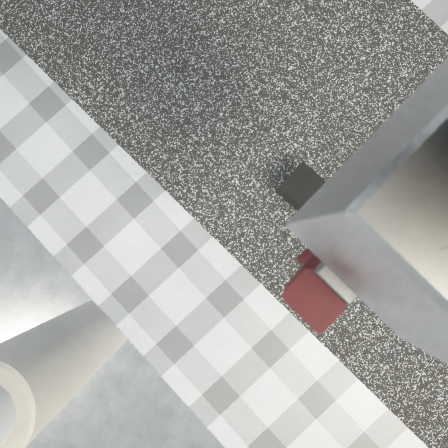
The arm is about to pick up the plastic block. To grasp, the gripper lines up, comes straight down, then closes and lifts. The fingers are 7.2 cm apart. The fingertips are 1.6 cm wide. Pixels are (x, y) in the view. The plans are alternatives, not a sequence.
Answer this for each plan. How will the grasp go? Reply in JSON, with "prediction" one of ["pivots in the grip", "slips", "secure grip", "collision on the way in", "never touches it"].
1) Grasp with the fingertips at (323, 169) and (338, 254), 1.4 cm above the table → {"prediction": "slips"}
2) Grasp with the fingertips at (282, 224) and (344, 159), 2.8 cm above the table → {"prediction": "never touches it"}
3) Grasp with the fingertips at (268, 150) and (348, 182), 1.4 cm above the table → {"prediction": "slips"}
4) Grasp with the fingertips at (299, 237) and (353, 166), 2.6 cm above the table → {"prediction": "never touches it"}
